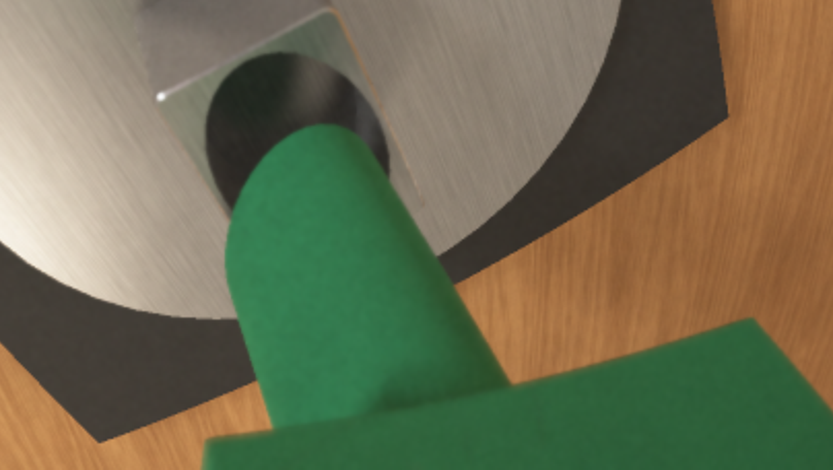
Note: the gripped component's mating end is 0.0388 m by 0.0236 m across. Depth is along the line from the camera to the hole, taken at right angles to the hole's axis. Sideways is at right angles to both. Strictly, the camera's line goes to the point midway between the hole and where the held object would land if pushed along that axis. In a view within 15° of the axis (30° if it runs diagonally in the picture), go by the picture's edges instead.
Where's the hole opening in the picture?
[301, 161]
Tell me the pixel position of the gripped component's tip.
[305, 238]
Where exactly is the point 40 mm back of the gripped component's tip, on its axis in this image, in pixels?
[396, 446]
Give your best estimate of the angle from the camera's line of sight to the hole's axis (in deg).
41°
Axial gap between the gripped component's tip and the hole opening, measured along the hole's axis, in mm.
4 mm
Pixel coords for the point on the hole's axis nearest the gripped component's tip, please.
[309, 179]
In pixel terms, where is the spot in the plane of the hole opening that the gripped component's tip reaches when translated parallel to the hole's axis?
[297, 219]
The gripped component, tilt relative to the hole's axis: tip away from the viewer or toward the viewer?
away
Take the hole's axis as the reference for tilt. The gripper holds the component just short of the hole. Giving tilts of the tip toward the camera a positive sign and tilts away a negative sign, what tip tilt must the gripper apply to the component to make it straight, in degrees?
+3°
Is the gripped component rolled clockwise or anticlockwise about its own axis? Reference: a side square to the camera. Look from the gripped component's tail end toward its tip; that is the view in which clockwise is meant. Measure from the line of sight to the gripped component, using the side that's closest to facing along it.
clockwise
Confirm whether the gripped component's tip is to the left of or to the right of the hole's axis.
left
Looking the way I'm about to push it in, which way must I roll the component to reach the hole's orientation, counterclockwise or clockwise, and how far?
Counterclockwise, 29°.
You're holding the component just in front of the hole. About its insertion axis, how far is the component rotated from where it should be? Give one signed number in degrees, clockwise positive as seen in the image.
+29°
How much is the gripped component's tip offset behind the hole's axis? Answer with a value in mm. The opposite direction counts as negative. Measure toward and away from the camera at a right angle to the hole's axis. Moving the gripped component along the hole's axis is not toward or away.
10
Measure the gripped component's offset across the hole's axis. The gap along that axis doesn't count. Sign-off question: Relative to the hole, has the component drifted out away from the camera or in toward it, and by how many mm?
Out away from the camera, 10 mm
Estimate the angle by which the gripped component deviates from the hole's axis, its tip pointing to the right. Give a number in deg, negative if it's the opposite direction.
-2
